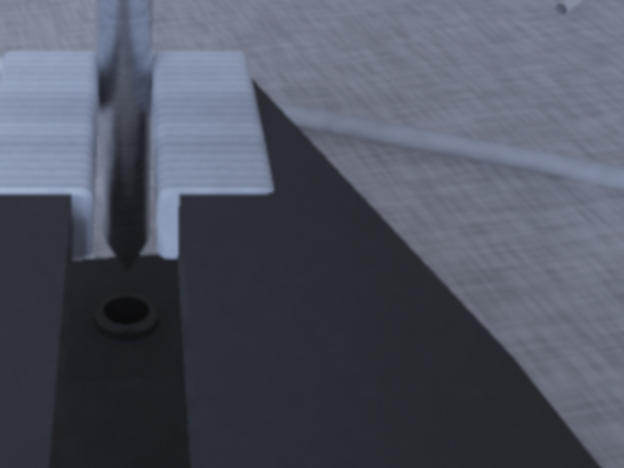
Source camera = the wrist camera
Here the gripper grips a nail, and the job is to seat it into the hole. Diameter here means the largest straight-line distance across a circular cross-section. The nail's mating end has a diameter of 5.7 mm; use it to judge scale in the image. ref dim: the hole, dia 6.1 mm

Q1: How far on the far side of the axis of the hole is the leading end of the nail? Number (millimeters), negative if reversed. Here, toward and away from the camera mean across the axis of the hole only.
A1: 0.1
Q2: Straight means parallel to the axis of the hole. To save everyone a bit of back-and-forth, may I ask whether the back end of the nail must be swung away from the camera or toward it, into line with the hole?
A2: Away
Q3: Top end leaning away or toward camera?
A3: toward
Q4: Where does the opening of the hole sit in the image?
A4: (126, 310)
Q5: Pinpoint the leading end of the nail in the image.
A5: (127, 268)
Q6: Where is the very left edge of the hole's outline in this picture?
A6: (103, 310)
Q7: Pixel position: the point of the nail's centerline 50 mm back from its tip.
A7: (124, 9)
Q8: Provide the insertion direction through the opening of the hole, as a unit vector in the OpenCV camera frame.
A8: [0.00, 0.92, 0.38]
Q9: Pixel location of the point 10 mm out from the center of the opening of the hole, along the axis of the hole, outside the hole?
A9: (126, 245)
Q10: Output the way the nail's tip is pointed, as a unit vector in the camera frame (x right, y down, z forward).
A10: [0.01, 0.67, 0.74]
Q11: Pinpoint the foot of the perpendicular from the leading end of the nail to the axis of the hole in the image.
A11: (126, 268)
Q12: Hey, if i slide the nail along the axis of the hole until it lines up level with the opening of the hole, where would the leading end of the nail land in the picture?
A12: (127, 309)
